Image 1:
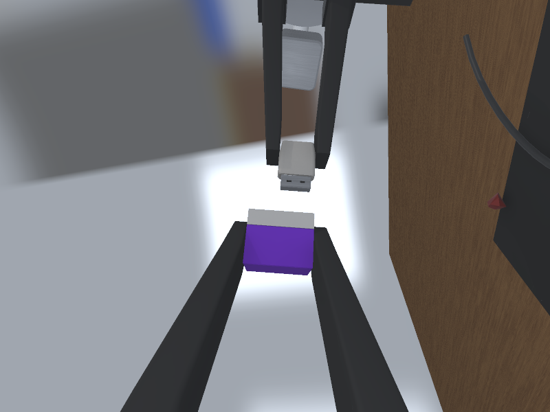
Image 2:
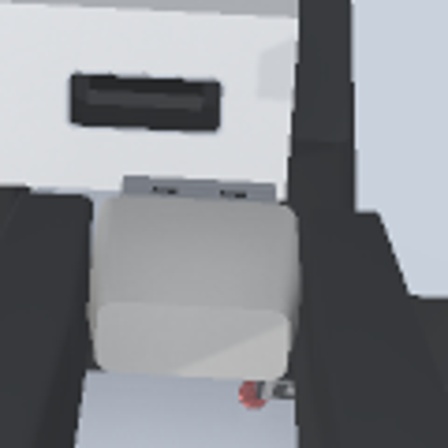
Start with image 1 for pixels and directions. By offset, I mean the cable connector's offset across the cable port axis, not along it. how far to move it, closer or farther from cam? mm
farther, 3 mm

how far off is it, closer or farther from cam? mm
closer, 3 mm

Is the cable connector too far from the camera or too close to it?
Too close to the camera, by 3 mm.

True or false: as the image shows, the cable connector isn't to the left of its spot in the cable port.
True
